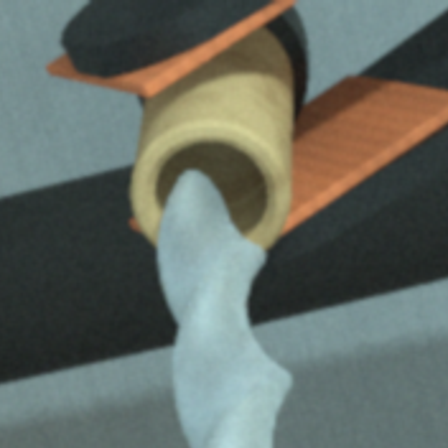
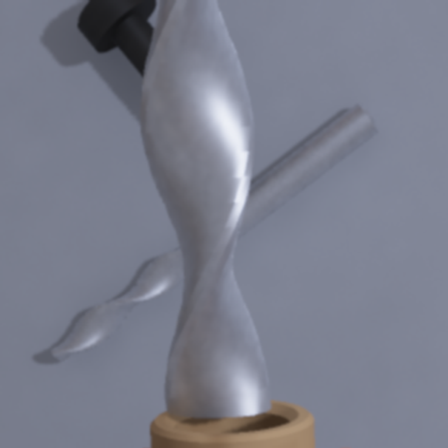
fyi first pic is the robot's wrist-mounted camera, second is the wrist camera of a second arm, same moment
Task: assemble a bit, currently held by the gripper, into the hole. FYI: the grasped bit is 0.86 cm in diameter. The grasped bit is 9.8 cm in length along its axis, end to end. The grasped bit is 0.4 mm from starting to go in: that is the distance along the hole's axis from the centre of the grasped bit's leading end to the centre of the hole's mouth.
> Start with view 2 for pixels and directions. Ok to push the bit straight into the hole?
No. Tilt the bit's back end 6.1° farther from the camera, pivoting on its leading end. Shift the bit 1.0 mm right and 1.1 mm closer to the camera. Then push it straight in.
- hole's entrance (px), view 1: [211, 198]
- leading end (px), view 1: [204, 216]
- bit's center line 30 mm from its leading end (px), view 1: [232, 381]
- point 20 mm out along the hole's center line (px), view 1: [201, 309]
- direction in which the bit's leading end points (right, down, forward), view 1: [-0.13, -0.57, 0.81]
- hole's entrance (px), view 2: [231, 416]
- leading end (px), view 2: [218, 409]
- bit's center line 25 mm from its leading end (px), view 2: [195, 97]
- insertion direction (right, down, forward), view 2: [0.04, 0.97, 0.24]
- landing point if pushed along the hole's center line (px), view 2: [218, 413]
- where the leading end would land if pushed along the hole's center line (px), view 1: [204, 214]
